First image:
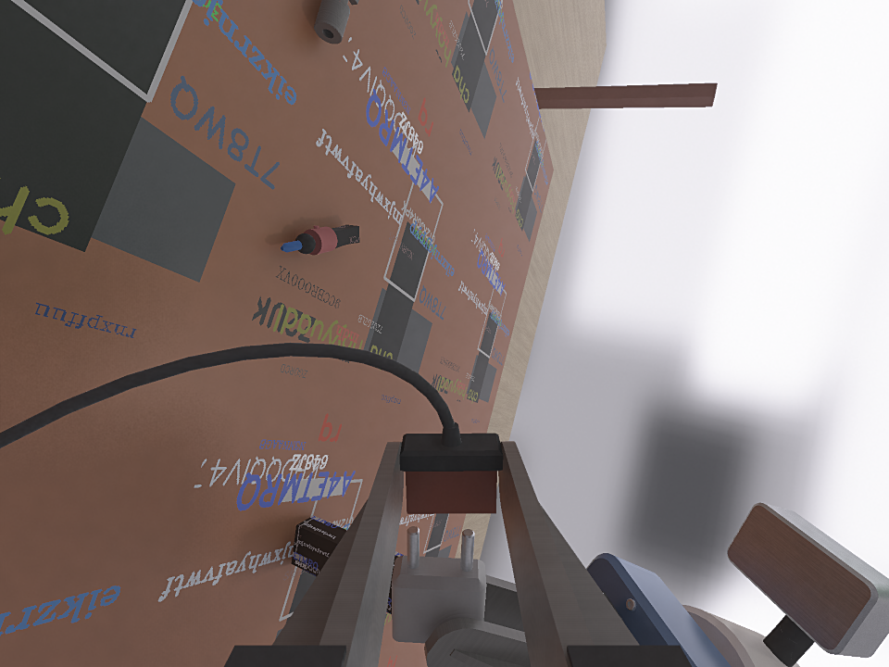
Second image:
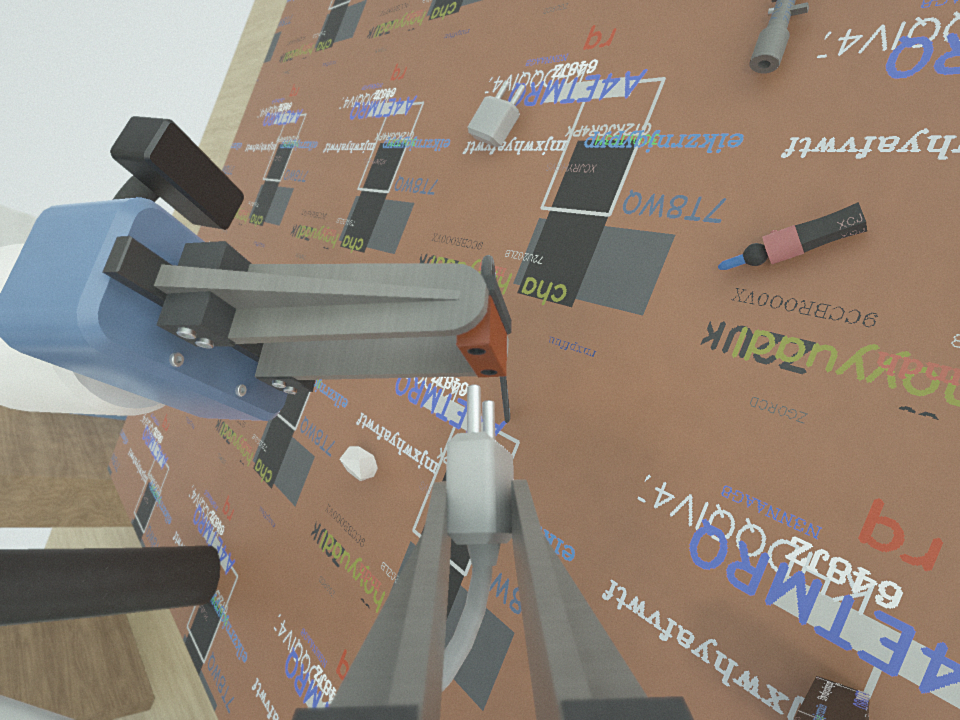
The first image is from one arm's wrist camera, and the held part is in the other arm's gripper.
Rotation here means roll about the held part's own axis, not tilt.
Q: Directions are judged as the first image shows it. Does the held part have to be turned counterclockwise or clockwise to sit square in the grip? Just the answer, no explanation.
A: counterclockwise
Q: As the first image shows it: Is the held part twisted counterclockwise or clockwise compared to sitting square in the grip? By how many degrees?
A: clockwise, 15°
